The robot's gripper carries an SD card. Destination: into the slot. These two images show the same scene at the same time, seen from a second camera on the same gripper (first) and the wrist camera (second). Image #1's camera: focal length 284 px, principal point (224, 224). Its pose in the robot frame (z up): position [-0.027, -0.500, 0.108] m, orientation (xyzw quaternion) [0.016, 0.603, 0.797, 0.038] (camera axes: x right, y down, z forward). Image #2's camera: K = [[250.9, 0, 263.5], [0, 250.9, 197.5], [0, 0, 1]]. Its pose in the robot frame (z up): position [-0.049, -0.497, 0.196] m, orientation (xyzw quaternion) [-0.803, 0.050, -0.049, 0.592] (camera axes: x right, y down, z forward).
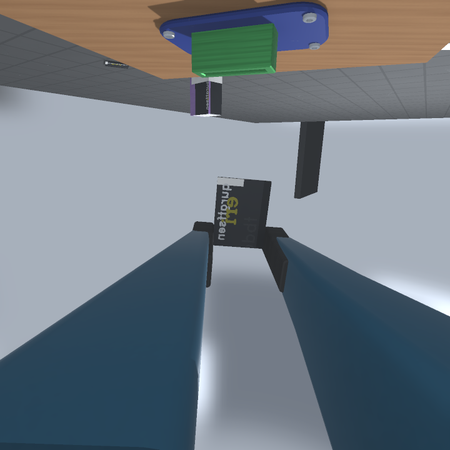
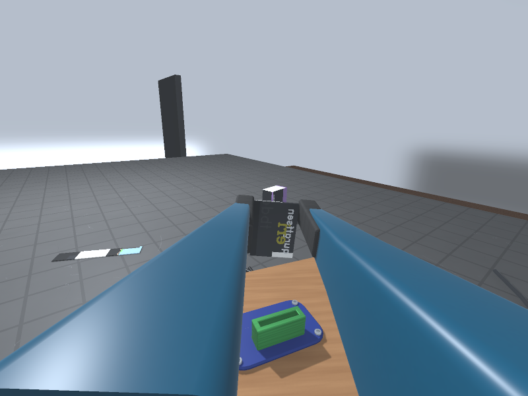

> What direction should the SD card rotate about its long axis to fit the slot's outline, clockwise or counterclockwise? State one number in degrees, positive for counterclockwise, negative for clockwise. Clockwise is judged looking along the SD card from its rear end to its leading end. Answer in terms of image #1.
22
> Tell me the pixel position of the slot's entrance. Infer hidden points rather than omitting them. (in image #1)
(233, 72)
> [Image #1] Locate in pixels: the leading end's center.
(244, 179)
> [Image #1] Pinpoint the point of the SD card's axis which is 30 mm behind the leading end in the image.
(237, 242)
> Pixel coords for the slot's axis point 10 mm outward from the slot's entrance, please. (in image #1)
(232, 99)
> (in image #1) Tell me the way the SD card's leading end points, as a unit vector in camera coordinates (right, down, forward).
[0.09, -0.96, -0.28]
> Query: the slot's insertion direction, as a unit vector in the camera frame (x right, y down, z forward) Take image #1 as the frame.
[0.02, -0.96, -0.27]
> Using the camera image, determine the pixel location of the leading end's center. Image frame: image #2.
(270, 256)
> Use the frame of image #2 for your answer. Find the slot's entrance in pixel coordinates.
(279, 317)
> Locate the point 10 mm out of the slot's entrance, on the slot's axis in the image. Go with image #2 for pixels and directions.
(279, 304)
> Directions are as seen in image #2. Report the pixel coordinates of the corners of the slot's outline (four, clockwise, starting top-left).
(258, 321), (295, 309), (299, 314), (260, 326)
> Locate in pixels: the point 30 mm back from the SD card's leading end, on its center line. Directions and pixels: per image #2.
(276, 205)
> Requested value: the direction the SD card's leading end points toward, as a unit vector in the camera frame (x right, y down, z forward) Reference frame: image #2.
[-0.09, 0.96, 0.28]
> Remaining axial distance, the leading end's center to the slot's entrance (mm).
42.3 mm
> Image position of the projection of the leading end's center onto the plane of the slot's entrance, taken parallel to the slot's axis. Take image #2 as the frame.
(269, 317)
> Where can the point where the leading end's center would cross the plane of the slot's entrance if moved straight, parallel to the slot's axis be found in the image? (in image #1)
(248, 73)
